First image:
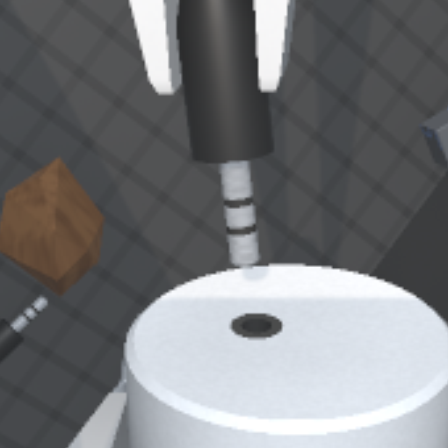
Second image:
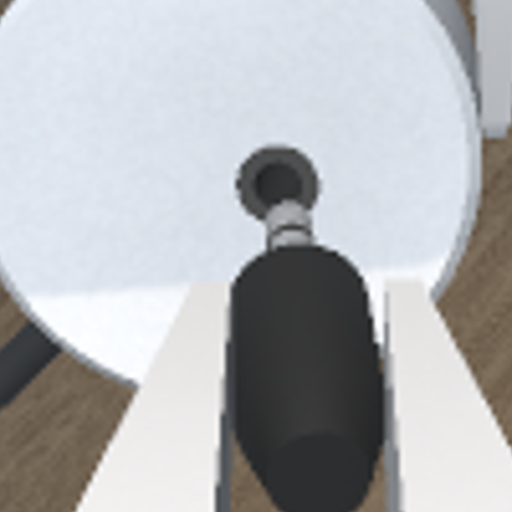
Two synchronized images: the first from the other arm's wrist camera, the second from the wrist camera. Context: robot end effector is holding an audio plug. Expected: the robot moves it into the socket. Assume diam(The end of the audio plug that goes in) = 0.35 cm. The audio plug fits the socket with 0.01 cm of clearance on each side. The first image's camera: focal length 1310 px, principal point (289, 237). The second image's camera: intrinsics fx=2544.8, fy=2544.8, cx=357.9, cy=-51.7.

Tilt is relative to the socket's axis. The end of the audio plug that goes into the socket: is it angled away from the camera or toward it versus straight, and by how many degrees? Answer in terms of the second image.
Toward the camera, 6.1°
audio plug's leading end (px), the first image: (245, 264)
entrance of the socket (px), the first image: (256, 325)
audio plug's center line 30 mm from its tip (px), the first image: (218, 18)
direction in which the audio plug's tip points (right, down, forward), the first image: [0.10, 0.96, 0.28]
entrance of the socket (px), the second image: (277, 185)
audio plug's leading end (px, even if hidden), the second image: (288, 220)
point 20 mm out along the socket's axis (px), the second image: (255, 267)
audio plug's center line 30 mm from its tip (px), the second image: (312, 424)
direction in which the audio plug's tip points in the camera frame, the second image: [-0.08, -0.33, 0.94]
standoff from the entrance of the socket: 8.4 mm
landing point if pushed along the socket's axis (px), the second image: (296, 188)
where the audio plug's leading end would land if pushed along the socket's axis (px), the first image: (245, 324)
